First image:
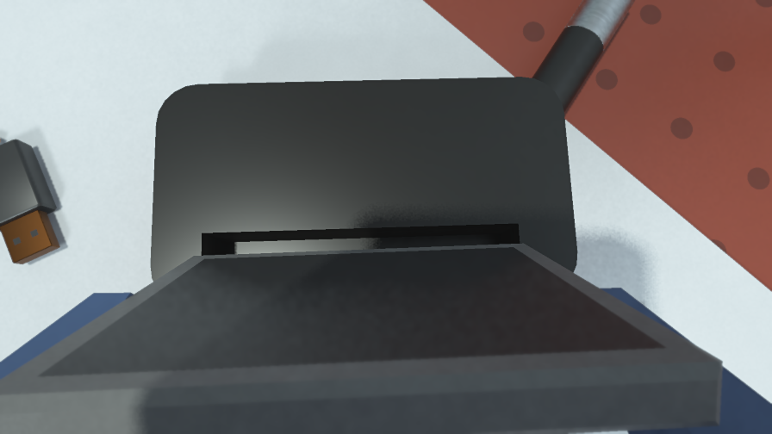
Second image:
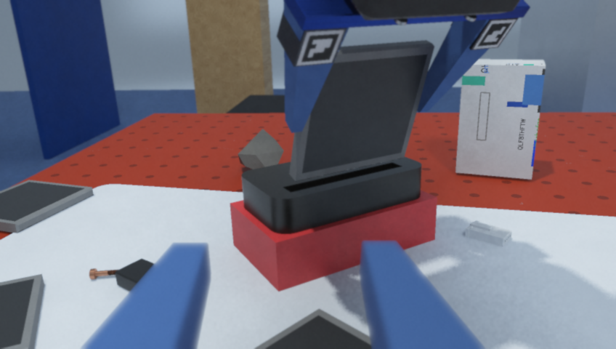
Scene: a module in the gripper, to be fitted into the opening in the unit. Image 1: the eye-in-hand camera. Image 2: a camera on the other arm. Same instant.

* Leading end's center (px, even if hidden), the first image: (361, 263)
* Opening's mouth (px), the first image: (362, 248)
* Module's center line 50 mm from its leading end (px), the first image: (360, 352)
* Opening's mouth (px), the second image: (345, 176)
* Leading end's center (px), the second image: (349, 167)
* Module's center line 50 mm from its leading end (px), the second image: (367, 78)
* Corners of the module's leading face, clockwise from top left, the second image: (292, 176), (396, 154), (400, 158), (296, 181)
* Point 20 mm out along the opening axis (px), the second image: (345, 140)
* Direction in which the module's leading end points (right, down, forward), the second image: [-0.12, 0.82, 0.55]
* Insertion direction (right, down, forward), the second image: [0.03, 0.94, 0.33]
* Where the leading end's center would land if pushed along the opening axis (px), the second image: (349, 178)
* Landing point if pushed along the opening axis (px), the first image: (361, 265)

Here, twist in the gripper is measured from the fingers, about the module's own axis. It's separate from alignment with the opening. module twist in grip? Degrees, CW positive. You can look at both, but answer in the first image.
-2°

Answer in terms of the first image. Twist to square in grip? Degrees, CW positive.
+2°

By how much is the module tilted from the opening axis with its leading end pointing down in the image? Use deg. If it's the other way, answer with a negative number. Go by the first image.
-17

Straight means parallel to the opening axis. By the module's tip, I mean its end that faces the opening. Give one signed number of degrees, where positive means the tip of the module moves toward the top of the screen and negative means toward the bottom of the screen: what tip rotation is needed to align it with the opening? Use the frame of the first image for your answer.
-17

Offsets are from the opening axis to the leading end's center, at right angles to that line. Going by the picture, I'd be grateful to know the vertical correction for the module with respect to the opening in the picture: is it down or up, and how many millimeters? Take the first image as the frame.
Up, 4 mm

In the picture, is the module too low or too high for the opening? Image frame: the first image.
It's too low in the picture.

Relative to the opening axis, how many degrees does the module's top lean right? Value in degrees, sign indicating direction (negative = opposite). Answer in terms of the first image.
1

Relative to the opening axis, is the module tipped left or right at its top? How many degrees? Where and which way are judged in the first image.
Right, 1°

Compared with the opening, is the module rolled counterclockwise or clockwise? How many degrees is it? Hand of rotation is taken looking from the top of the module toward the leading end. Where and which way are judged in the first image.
0°

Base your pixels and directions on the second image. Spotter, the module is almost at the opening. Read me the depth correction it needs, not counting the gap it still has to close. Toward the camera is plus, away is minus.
-3 mm

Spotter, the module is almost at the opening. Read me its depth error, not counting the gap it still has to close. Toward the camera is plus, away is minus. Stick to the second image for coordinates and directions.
+3 mm

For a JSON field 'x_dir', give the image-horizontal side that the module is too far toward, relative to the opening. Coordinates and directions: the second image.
right

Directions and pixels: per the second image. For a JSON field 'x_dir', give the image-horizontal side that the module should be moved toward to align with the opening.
left

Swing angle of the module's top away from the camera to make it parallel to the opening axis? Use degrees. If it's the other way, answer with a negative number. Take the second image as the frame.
14

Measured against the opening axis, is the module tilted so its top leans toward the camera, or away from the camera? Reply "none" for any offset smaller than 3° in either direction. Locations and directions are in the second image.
Toward
